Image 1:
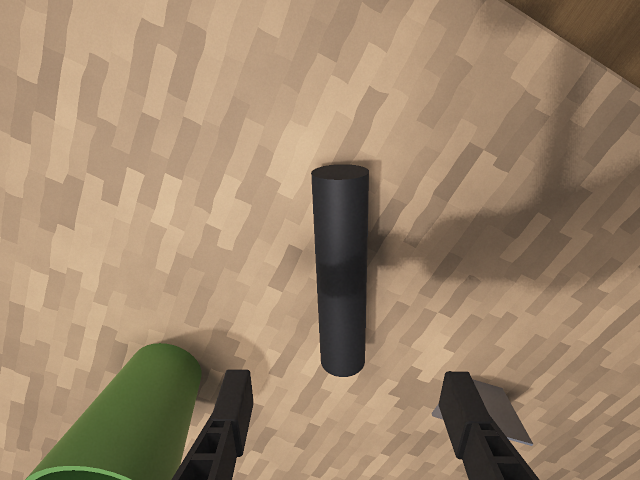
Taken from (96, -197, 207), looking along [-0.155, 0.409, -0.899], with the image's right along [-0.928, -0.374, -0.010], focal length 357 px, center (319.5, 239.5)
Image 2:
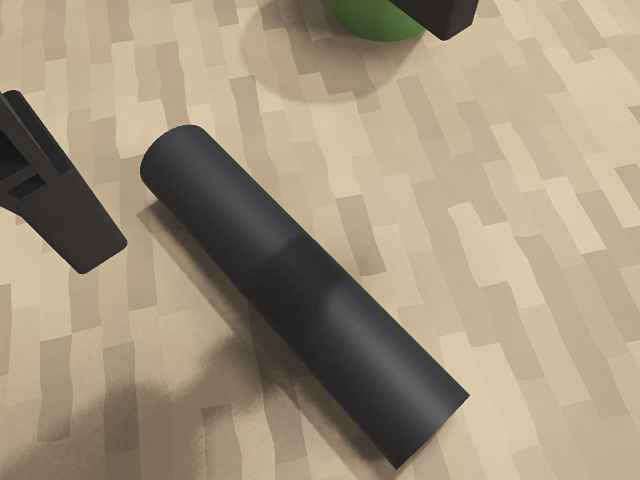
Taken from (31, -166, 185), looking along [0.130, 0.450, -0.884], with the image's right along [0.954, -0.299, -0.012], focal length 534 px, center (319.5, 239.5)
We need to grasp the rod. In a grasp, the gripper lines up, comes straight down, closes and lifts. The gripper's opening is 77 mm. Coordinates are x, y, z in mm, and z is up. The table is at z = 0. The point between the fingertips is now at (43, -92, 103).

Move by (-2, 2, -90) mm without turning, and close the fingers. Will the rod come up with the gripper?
Yes

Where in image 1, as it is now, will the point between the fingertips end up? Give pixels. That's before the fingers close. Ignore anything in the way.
(340, 276)

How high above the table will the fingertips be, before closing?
13 mm
